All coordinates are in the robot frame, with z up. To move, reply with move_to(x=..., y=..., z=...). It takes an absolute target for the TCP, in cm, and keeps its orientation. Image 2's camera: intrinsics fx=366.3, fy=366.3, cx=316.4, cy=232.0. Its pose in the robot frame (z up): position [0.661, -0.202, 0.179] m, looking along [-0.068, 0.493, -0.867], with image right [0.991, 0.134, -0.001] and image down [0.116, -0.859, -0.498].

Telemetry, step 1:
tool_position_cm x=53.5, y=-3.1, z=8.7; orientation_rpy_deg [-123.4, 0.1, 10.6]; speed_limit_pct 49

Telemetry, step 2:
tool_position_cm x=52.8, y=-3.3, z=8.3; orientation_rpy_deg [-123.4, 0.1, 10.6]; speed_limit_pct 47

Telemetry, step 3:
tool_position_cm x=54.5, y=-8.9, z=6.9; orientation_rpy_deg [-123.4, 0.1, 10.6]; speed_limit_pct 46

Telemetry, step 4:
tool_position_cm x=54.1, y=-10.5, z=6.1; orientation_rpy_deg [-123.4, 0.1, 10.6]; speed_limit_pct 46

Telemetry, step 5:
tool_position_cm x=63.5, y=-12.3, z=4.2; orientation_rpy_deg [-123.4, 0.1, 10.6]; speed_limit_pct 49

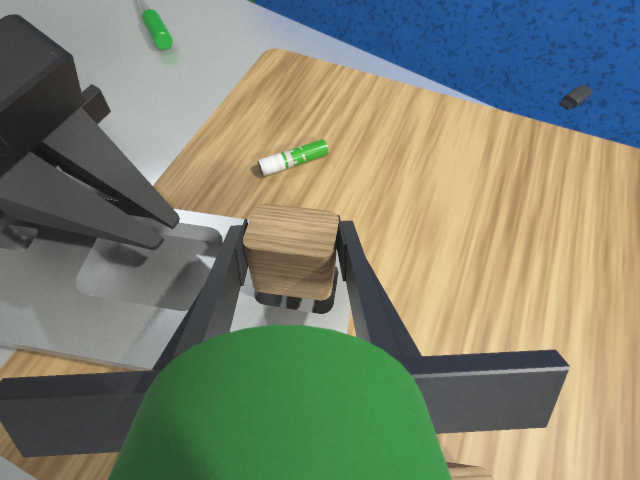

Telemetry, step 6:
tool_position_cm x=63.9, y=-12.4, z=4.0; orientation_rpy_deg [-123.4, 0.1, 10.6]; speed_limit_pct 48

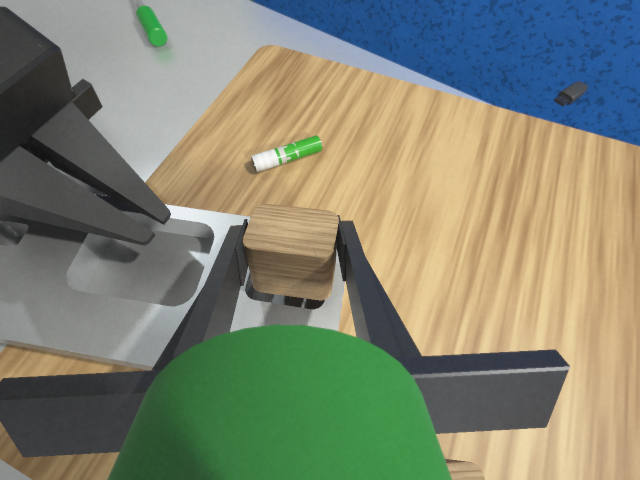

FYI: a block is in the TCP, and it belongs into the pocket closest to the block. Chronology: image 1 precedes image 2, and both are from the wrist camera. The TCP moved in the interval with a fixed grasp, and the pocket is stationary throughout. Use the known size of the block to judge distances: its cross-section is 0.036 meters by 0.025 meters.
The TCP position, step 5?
x=63.5, y=-12.3, z=4.2
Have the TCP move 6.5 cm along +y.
move_to(x=63.9, y=-5.9, z=4.0)
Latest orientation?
[-123.4, 0.1, 10.6]
